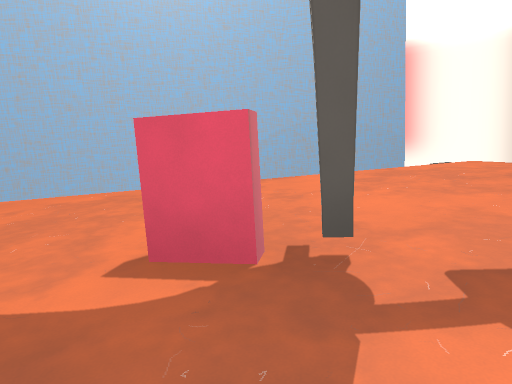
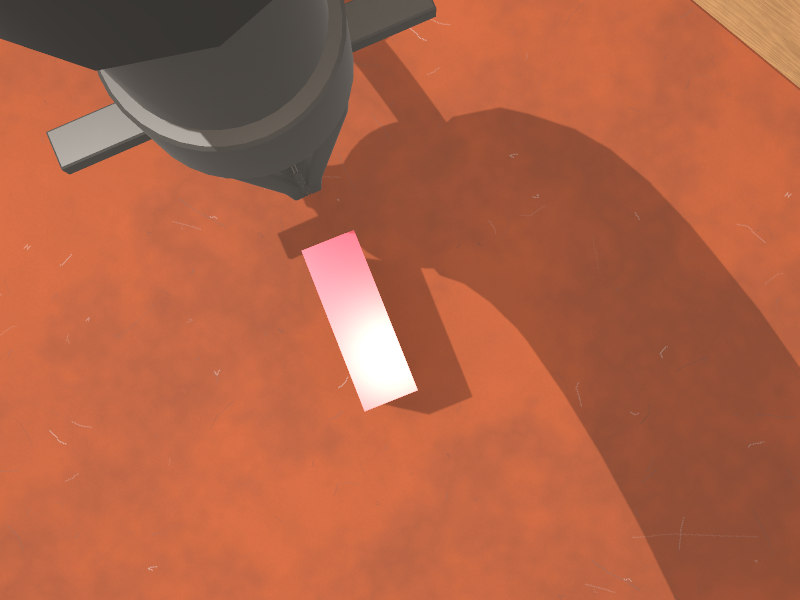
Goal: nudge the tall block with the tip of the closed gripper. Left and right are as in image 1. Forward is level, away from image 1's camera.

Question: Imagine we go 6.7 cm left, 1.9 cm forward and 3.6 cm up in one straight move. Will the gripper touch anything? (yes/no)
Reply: yes
